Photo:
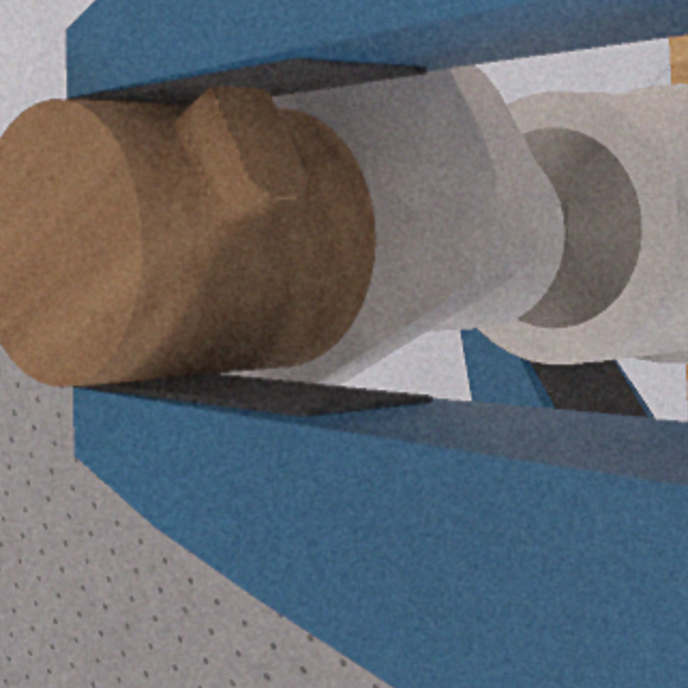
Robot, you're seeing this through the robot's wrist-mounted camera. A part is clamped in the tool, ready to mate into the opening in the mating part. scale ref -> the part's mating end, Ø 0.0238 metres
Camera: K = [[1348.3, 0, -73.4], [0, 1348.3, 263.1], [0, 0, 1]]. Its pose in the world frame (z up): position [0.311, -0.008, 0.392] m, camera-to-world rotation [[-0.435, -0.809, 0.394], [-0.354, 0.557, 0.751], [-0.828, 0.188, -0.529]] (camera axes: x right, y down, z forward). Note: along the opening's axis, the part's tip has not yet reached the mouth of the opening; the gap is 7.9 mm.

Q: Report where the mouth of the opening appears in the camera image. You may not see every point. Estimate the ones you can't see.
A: (548, 228)
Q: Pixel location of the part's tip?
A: (484, 233)
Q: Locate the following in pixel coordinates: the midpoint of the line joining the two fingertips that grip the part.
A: (123, 241)
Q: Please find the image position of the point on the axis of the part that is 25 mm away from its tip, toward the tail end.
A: (343, 236)
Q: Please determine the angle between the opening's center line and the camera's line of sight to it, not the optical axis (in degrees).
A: 37
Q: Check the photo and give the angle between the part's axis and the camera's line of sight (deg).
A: 38
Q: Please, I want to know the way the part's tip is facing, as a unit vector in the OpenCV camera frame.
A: [0.87, -0.03, 0.50]
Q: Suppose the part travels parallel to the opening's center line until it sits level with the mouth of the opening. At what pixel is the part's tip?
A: (525, 231)
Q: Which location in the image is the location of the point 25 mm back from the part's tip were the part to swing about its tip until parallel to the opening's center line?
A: (338, 238)
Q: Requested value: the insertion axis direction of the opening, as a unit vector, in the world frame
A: [-0.17, 0.02, -0.99]
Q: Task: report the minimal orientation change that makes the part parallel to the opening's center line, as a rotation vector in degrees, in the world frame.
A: [-2, 1, 0]
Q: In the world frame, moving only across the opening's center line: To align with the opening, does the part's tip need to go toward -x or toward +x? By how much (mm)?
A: 1.5 mm -x
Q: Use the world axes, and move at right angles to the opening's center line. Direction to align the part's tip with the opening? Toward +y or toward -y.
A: -y
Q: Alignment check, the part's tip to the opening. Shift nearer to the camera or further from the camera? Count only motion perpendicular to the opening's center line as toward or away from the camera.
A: nearer
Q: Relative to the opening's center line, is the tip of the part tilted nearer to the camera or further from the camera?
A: further
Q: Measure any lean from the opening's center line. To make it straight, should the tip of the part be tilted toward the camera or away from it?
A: The tip should be tilted 2° toward the camera.
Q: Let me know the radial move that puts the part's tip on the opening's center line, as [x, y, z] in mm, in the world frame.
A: [-1.5, -3.0, 0.2]
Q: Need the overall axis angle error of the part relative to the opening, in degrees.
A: 2
